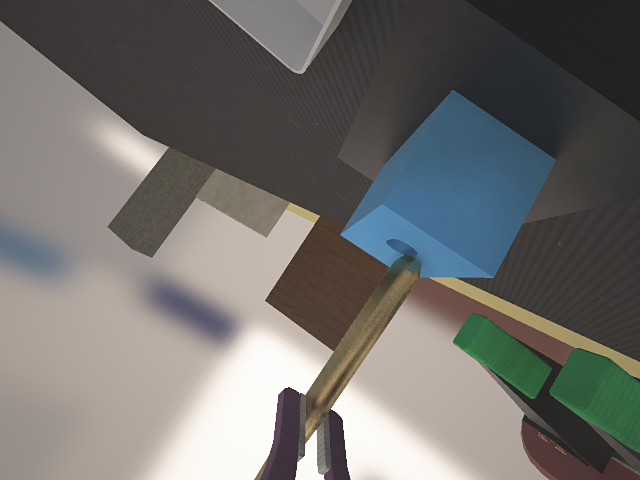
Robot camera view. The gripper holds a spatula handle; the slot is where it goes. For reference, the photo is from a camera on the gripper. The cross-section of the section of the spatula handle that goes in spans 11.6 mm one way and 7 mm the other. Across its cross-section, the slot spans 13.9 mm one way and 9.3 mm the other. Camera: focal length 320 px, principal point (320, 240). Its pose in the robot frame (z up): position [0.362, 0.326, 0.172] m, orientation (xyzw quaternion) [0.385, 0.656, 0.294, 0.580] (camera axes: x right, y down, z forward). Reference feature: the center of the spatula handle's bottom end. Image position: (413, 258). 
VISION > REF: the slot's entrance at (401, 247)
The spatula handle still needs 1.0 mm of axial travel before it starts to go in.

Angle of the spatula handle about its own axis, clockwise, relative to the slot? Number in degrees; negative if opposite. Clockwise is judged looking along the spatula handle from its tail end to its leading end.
16.2

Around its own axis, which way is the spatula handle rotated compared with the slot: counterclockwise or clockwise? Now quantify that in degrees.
16.2° clockwise

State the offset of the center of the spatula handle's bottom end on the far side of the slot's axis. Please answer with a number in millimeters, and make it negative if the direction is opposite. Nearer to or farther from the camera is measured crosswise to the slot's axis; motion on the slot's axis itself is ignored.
1

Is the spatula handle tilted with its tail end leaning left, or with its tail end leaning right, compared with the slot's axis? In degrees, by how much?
3.2° left

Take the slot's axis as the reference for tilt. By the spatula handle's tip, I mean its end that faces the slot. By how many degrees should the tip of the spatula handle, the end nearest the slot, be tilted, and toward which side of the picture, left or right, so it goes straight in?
3.2° to the left
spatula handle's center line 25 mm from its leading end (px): (370, 322)

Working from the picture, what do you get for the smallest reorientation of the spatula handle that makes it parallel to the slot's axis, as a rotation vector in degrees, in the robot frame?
[-1, -14, 0]
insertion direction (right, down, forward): [0.53, -0.83, 0.16]

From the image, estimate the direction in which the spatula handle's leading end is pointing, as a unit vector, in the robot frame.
[-0.25, 0.01, -0.97]
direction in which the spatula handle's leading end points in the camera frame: [0.53, -0.84, -0.09]

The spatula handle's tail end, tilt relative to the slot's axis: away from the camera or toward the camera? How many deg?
14.0° away

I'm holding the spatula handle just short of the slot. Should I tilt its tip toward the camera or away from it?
Away from the camera.
